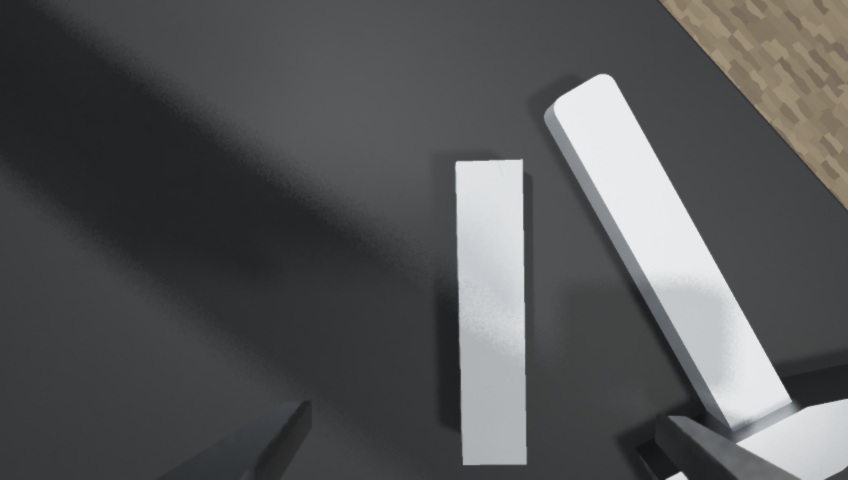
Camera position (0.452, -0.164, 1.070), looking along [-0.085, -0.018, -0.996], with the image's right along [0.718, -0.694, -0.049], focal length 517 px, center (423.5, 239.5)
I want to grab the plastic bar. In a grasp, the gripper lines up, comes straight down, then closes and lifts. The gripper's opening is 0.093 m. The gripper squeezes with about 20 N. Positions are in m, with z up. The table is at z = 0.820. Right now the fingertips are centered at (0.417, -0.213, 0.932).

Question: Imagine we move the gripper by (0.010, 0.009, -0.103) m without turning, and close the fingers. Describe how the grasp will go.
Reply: It's held firmly, and lifts cleanly.

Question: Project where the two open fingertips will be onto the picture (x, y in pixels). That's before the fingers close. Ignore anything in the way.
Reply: (371, 297) and (570, 303)

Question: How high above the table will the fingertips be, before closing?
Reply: 0.009 m

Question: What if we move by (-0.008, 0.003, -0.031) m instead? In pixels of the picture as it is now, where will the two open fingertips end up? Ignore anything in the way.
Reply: (314, 386) and (593, 396)

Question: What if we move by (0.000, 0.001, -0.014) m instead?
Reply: (321, 392) and (633, 403)

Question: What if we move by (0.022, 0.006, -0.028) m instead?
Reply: (369, 319) and (659, 328)

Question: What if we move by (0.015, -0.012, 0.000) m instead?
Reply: (379, 409) and (726, 423)
